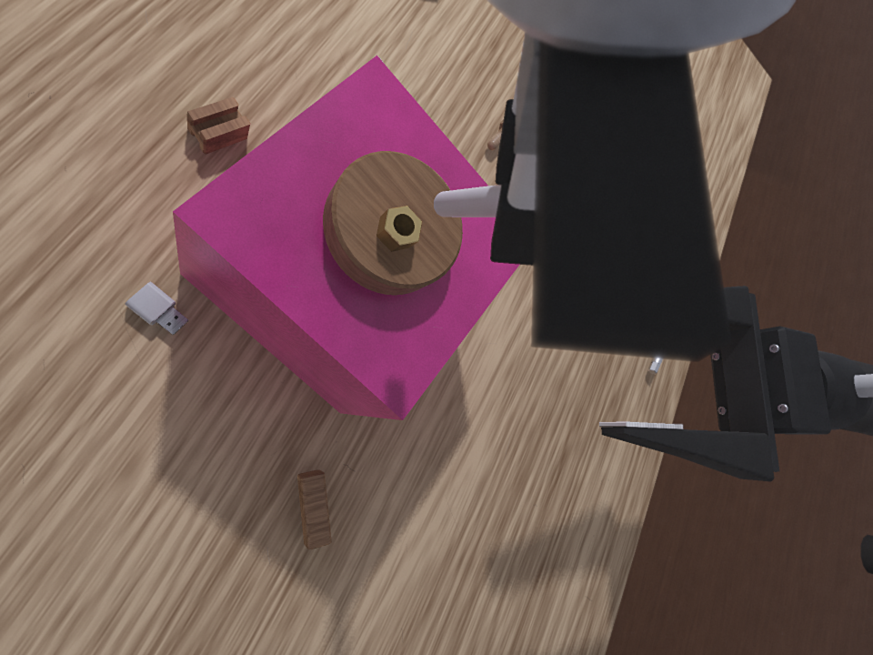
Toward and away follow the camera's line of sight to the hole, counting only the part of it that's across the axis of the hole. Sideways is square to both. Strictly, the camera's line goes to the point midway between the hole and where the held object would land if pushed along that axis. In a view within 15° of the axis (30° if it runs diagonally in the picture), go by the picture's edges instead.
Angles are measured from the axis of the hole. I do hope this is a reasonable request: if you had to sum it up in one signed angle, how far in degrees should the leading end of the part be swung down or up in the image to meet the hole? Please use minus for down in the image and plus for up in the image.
-12°

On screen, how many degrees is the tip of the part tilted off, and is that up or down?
12°, up

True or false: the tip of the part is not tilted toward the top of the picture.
False

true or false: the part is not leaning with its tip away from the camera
false

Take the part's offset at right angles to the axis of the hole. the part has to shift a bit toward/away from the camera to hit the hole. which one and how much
toward, 2 mm

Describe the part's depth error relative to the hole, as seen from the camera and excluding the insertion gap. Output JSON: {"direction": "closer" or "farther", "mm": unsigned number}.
{"direction": "farther", "mm": 2}

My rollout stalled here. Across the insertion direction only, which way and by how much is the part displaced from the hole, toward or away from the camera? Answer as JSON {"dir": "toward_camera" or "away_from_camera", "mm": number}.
{"dir": "away_from_camera", "mm": 2}

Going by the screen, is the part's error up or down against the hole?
The error is down on the screen.

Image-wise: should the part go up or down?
Up
